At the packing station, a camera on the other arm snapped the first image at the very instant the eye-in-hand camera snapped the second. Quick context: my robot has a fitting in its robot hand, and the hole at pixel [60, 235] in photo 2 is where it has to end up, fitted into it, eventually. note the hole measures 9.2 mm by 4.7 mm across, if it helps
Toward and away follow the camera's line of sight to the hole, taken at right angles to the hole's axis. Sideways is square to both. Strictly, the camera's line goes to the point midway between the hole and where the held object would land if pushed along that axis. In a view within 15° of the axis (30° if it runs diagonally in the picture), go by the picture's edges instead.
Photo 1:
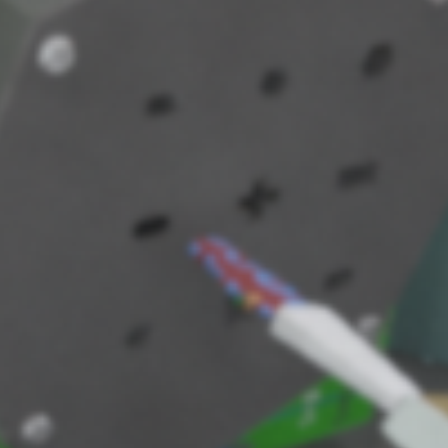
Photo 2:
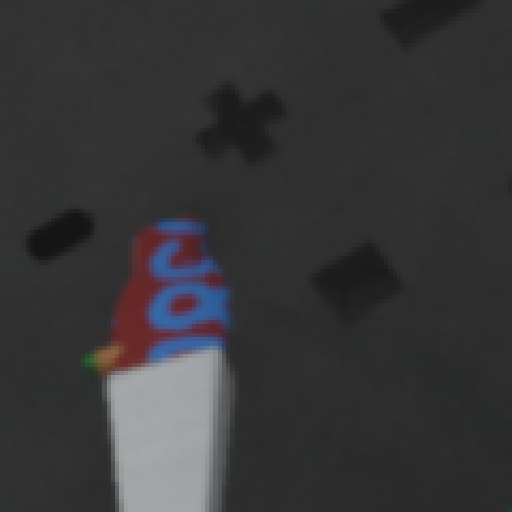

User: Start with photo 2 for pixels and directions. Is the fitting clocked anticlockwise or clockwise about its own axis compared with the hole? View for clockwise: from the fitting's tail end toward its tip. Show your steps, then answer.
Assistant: Across its tip, its midline runs from (138, 246) to (203, 227)
Matched to the hole, that would run from (142, 254) to (199, 220)
So it's rolled about 16° clockwise
So: clockwise

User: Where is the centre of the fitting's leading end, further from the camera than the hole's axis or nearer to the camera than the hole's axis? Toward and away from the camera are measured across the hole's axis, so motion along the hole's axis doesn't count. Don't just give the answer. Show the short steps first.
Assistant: Photo 2: tip at (170, 237), hole at (60, 235)
Photo 1: tip at (206, 248), hole at (151, 227)
Let g be the gap along the axis, d the offset away from photo 2's camera, and s the offset to the right in photo 2
s ≈ 13.3 mm
In photo 2 it looks -1.4 mm out along the axis: 0.5 g + 0.87 d - 0.06 s = -1.4
In photo 1 it looks 11.5 mm out along the axis: 0.7 g + 0.06 d + 0.71 s = 11.5
Solving: g = 3.2 mm, d = -2.5 mm
So: nearer

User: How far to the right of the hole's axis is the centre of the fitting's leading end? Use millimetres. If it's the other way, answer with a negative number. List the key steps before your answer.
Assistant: Tip at (170, 237), hole at (60, 235)
Gap along the axis ≈ 3.1 mm
Pushed straight in, it lands at (170, 224)
Its miss has a component of 109.9 px to the right
Scale that way ≈ 8.25 px/mm
Offset = 109.9 / 8.25 = 13.3 mm
So: 13.3
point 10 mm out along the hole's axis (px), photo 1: (179, 249)
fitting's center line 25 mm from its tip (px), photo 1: (283, 307)
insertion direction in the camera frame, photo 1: [-0.44, -0.47, 0.76]
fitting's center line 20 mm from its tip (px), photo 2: (170, 329)
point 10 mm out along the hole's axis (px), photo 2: (54, 279)
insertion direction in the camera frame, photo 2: [0.00, -0.37, 0.93]
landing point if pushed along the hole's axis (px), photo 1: (197, 241)
